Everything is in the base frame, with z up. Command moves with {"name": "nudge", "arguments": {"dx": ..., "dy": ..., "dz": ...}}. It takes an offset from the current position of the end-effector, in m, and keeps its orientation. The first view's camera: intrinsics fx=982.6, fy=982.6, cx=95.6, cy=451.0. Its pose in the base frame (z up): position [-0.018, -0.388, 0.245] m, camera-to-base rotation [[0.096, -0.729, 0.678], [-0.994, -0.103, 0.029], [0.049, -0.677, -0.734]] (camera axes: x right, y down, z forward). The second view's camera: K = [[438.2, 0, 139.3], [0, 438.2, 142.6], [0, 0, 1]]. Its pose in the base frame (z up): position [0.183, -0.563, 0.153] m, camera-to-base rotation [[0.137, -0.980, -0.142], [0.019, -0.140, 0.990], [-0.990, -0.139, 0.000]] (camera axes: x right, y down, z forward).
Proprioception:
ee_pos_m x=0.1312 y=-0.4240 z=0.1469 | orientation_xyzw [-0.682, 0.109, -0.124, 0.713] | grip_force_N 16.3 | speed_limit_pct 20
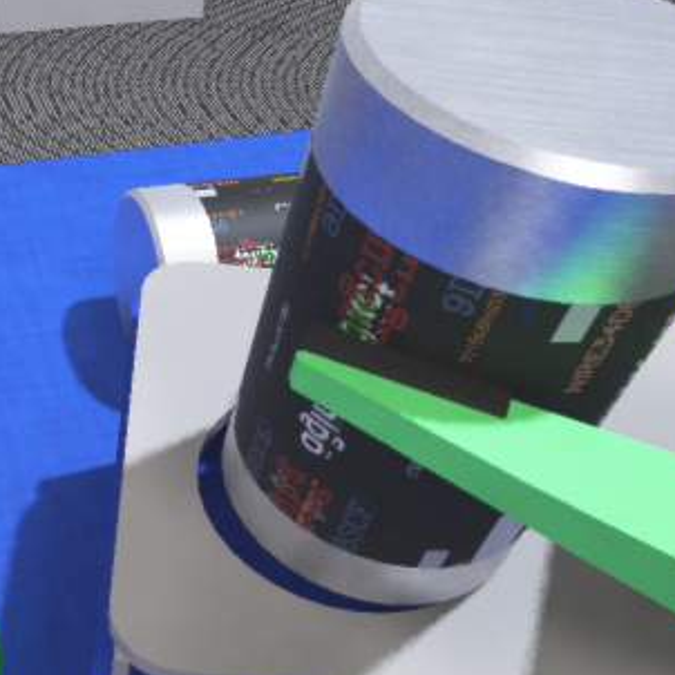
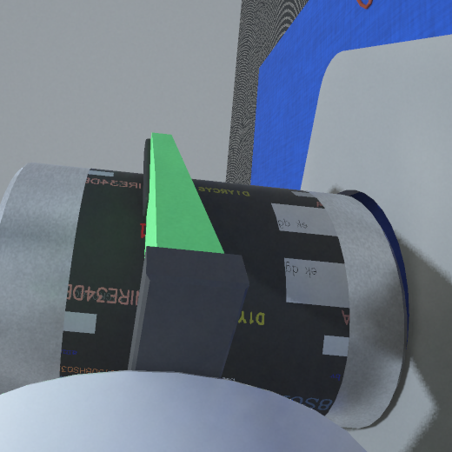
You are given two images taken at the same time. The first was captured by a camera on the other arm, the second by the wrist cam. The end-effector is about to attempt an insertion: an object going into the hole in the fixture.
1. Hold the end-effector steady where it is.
{"name": "nudge", "arguments": {"dx": 0.0000, "dy": 0.0000, "dz": 0.0000}}
